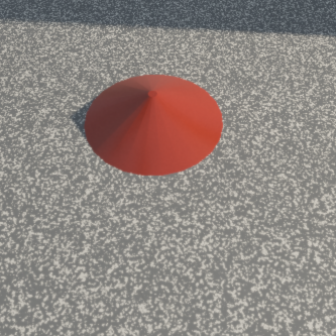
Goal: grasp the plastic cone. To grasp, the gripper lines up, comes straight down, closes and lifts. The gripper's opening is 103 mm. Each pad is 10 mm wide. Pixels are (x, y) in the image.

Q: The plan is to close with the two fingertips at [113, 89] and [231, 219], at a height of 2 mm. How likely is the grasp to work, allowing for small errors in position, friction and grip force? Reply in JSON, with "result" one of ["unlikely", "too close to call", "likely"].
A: {"result": "unlikely"}
